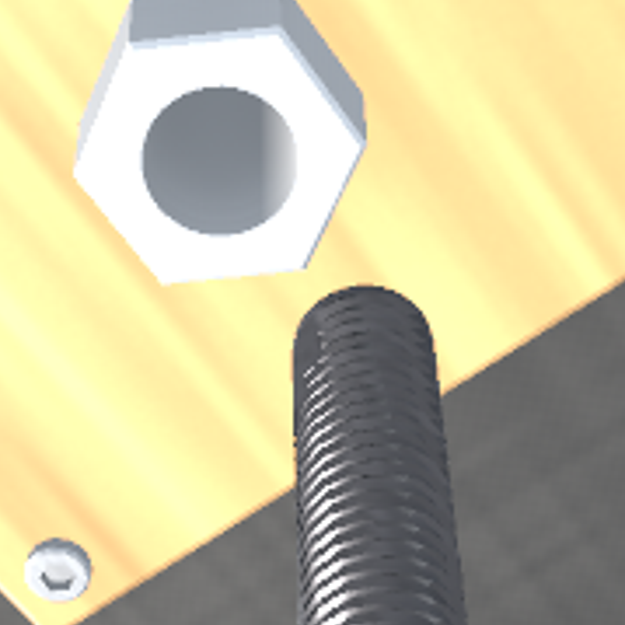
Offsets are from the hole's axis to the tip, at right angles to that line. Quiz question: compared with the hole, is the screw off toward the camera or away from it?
Away from it
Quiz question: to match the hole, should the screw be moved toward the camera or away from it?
Toward it
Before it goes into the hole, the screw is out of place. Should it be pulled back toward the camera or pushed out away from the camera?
Pulled back
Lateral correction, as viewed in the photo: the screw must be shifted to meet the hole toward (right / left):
Left
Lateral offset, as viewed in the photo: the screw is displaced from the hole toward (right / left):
Right
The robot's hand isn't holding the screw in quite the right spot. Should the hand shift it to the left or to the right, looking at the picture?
It should shift it to the left.
